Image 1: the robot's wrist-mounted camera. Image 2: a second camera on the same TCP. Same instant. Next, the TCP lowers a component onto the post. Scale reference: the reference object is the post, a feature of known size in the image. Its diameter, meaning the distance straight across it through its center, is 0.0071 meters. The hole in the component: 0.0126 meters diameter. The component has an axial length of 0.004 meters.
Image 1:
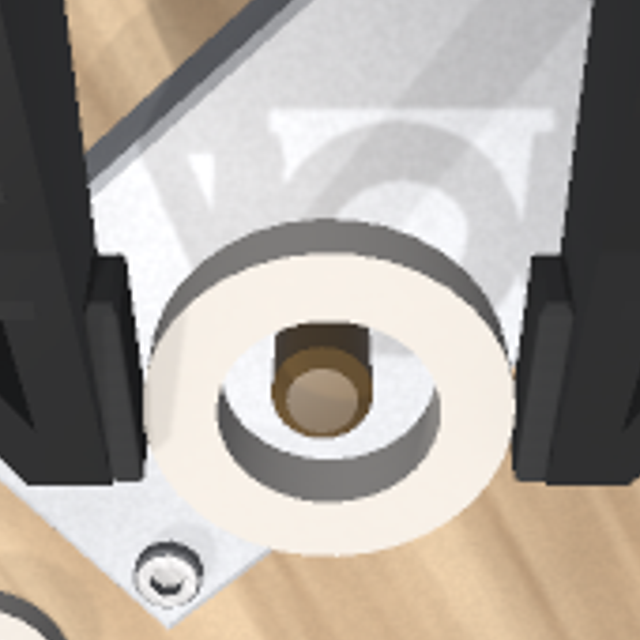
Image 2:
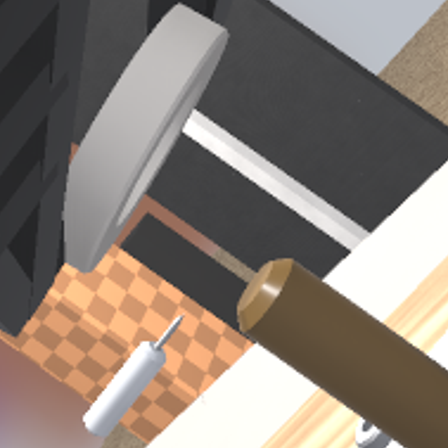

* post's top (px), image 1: [322, 401]
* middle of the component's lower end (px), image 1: [328, 374]
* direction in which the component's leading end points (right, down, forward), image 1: [0.00, -0.55, 0.84]
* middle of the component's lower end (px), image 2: [160, 153]
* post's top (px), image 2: [254, 286]
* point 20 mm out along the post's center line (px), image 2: [52, 142]
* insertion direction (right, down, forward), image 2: [0.82, 0.58, -0.02]
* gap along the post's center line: 13 mm
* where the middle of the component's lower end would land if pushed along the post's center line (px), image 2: [301, 253]
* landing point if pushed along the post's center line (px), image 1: [328, 290]

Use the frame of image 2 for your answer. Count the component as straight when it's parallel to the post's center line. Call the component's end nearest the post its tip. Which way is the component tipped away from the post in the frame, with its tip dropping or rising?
rising

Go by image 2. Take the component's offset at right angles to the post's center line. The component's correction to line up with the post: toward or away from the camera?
Away

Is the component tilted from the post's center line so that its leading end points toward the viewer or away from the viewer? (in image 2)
toward
